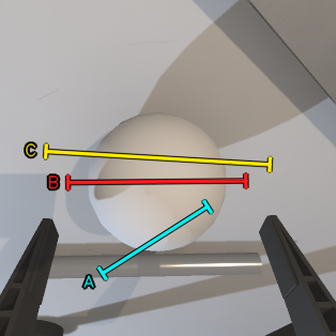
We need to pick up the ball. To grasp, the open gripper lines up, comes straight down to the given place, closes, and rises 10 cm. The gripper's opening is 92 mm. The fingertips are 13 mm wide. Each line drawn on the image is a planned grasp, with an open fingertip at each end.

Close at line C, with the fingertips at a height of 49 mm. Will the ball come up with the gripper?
No.
